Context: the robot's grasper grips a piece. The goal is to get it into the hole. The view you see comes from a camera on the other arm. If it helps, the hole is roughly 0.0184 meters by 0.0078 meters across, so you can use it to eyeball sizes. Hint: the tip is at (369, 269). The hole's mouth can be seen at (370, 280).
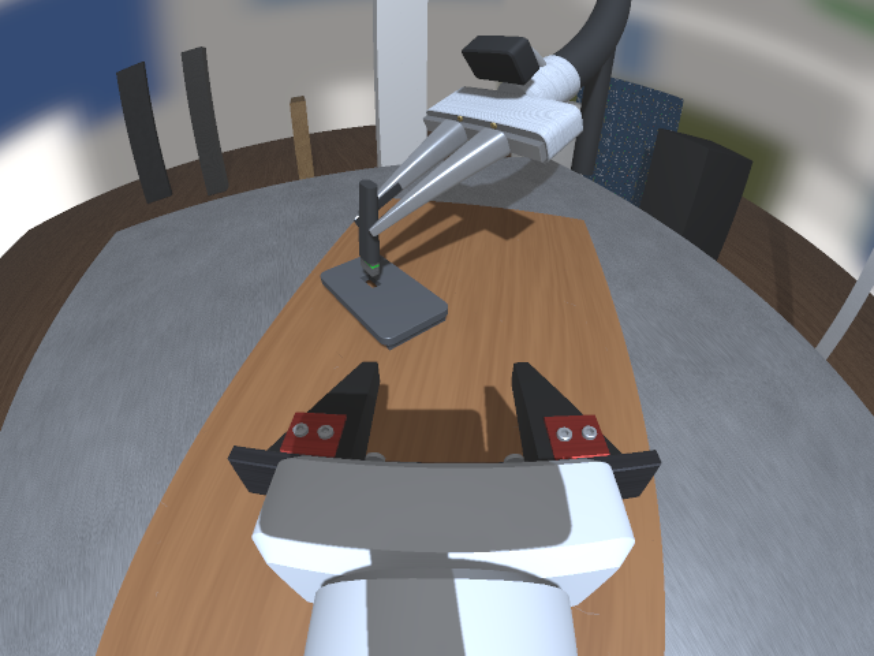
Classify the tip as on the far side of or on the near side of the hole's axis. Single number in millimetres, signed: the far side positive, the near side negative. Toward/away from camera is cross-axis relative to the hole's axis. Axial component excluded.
-0.3

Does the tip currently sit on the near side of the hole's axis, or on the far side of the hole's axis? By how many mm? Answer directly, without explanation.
0.3 mm to the near side

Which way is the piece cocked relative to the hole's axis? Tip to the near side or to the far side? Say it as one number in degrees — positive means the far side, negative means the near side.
+7

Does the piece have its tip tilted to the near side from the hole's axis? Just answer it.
no

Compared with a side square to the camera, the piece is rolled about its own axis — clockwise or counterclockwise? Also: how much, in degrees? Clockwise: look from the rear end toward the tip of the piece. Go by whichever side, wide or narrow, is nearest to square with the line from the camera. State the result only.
30° counterclockwise

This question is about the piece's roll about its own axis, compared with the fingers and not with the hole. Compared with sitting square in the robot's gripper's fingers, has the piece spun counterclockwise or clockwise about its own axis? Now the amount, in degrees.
0°

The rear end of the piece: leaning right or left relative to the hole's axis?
right

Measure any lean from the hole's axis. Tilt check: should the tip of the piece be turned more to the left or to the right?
right
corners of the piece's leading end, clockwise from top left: (360, 265), (367, 263), (378, 274), (372, 276)
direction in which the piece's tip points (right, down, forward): [-0.10, 0.67, 0.73]
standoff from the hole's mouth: 9.2 mm
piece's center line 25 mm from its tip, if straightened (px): (366, 238)
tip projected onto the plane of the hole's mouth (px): (370, 280)
